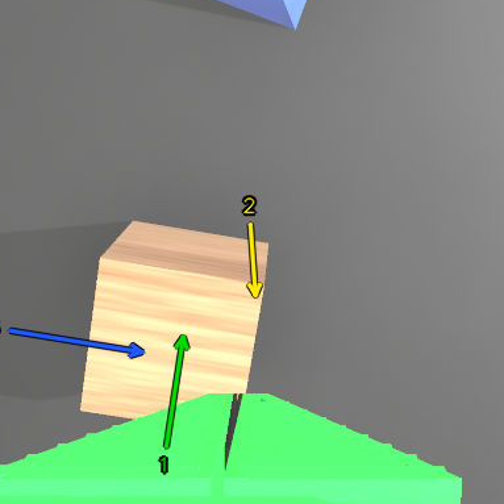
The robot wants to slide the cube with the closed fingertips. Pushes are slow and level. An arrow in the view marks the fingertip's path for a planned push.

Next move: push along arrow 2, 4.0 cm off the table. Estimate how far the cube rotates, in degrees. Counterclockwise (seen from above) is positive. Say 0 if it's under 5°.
-19
